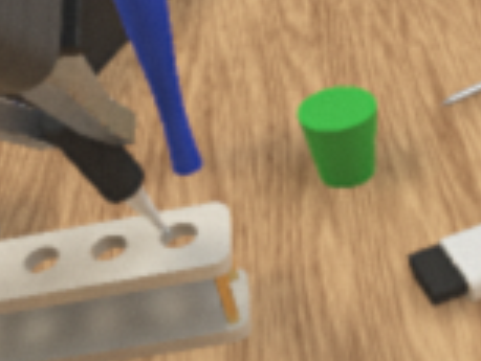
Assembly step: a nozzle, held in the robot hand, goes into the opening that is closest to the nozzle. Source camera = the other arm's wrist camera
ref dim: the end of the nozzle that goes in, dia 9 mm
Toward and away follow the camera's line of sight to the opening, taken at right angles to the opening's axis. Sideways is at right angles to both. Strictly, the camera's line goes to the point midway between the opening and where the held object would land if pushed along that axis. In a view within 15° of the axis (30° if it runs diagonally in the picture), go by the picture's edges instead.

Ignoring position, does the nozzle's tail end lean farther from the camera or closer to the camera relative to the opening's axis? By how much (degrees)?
12 degrees closer
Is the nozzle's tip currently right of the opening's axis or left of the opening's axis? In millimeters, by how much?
3 mm left
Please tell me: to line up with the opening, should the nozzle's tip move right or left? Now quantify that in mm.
3 mm right
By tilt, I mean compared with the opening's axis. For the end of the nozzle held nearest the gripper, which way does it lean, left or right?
left
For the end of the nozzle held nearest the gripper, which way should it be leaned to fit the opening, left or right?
right
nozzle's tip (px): [168, 233]
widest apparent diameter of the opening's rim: 40 px
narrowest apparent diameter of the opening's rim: 24 px
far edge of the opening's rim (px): [174, 223]
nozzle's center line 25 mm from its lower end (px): [133, 194]
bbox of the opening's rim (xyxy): [159, 222, 197, 248]
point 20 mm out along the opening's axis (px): [163, 189]
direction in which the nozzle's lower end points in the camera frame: [0.29, 0.53, 0.79]
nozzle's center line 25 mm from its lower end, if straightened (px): [149, 176]
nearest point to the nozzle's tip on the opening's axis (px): [178, 234]
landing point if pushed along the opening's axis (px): [168, 234]
